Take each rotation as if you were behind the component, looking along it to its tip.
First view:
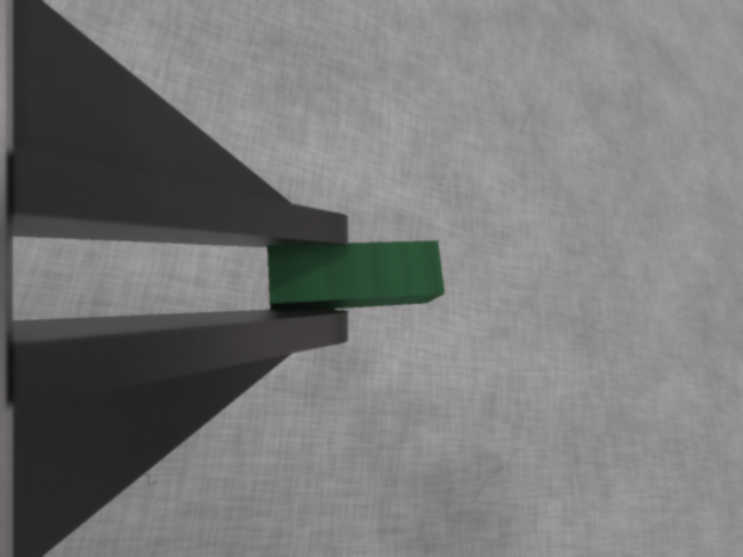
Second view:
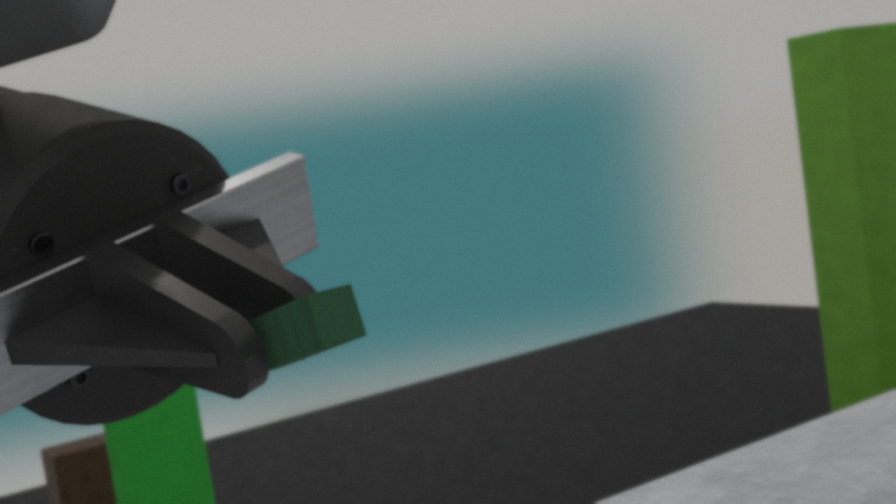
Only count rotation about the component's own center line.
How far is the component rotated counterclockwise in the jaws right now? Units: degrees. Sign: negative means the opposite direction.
13
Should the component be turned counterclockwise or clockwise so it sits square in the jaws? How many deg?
13° clockwise
